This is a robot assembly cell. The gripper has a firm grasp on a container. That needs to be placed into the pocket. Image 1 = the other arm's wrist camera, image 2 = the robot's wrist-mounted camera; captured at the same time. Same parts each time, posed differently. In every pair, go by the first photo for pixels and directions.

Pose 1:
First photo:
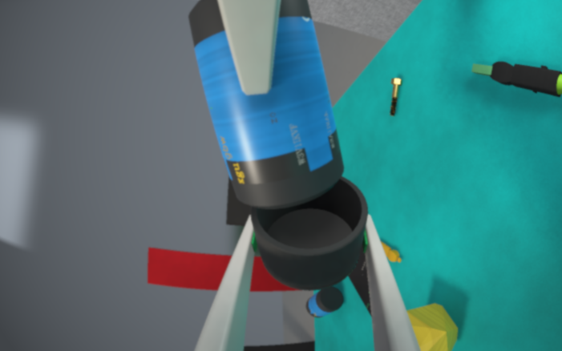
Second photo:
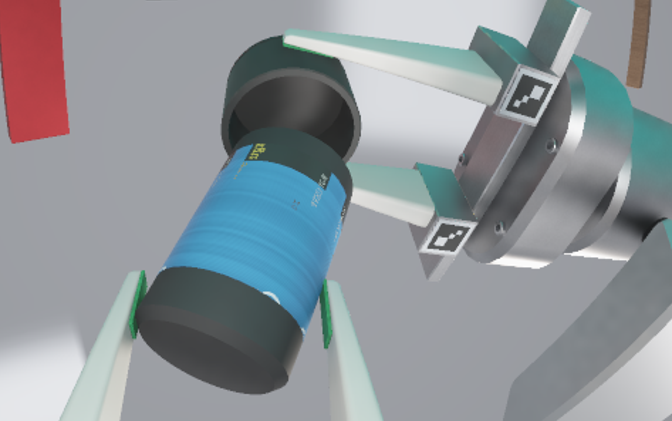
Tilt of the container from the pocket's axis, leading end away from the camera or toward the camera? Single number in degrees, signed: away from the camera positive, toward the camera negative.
-18.8
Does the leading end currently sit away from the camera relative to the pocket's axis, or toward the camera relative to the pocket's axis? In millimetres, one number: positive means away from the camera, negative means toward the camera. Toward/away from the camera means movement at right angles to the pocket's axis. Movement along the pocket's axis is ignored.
-0.9

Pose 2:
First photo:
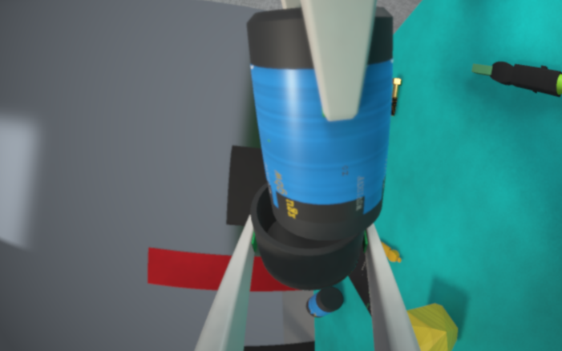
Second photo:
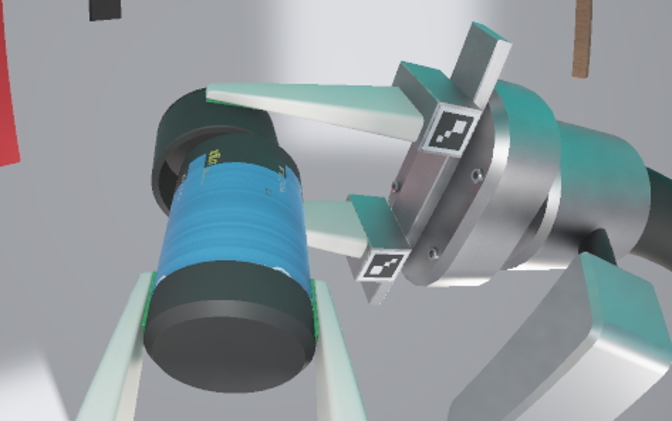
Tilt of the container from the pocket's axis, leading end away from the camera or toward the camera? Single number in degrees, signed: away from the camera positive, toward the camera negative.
-6.4
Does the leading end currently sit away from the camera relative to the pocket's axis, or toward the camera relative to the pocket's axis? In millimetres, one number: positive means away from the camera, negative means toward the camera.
-4.3

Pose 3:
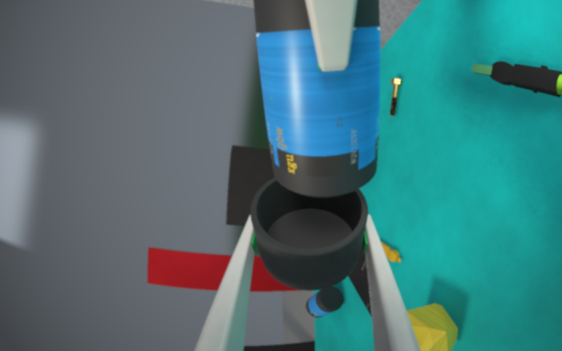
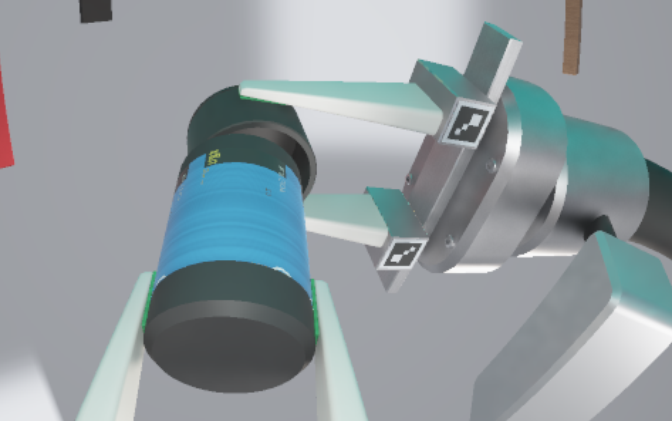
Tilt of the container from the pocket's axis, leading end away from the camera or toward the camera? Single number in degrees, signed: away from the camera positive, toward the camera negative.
-7.7
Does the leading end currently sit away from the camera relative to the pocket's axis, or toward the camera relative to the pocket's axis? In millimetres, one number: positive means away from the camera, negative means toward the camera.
+6.4
